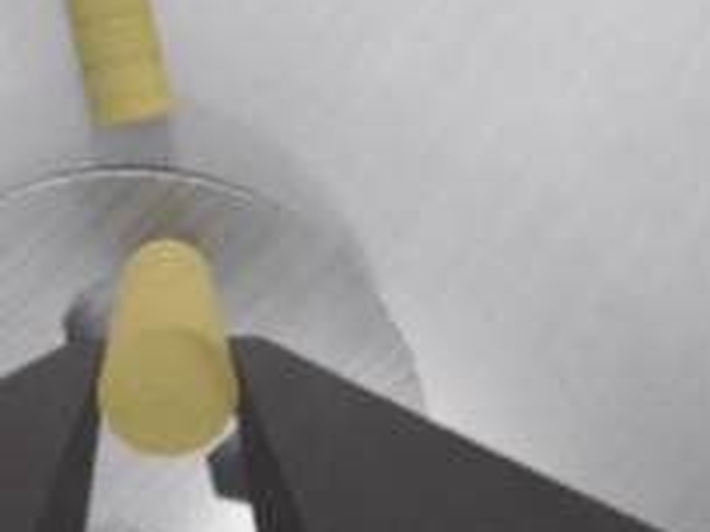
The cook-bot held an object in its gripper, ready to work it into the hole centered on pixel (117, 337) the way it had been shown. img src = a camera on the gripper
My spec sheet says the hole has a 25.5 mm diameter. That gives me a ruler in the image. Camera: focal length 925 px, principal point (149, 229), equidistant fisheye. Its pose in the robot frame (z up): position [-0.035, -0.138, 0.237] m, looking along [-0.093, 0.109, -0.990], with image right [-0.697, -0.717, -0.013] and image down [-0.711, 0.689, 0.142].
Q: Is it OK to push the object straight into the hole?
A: No. Shift the object 11 mm to the left and 14 mm toward the bottom of the picture. Then guide it straight in.
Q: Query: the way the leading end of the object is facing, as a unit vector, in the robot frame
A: [0.00, -0.01, -1.00]
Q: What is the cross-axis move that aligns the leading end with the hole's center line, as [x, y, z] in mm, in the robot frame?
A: [-2.3, 18.0, 0.0]
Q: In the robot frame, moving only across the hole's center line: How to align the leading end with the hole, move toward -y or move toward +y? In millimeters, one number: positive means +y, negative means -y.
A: 18
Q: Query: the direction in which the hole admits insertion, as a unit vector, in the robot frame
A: [0.00, 0.00, -1.00]
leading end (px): (166, 284)
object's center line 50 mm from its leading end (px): (167, 344)
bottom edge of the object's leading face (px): (166, 327)
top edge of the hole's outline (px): (117, 284)
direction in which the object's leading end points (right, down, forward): [0.01, -0.15, 0.99]
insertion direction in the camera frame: [0.01, -0.14, 0.99]
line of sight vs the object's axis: 12°
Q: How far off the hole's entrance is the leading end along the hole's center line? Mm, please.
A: Unclear at this size: about 0 to 19 mm. A closer look would help.
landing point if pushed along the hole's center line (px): (166, 278)
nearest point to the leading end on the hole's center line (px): (116, 345)
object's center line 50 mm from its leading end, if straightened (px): (167, 342)
